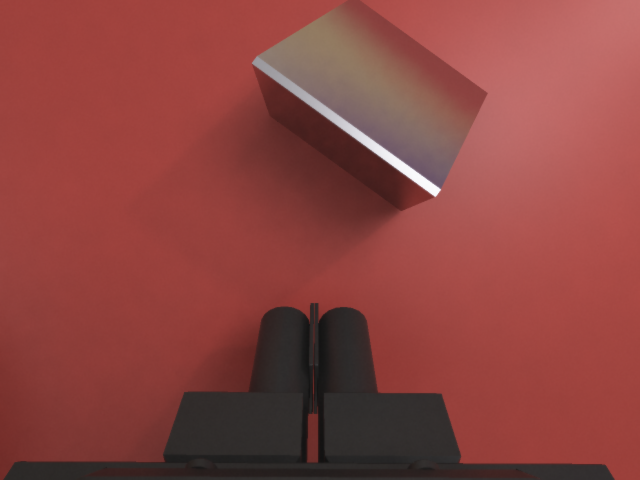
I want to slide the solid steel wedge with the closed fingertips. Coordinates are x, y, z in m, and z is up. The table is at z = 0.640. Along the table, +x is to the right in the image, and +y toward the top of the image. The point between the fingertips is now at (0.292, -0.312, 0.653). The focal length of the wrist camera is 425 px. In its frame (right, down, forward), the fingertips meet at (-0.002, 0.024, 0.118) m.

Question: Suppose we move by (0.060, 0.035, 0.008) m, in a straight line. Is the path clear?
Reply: Yes.

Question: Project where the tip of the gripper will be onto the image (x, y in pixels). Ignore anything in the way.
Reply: (542, 195)
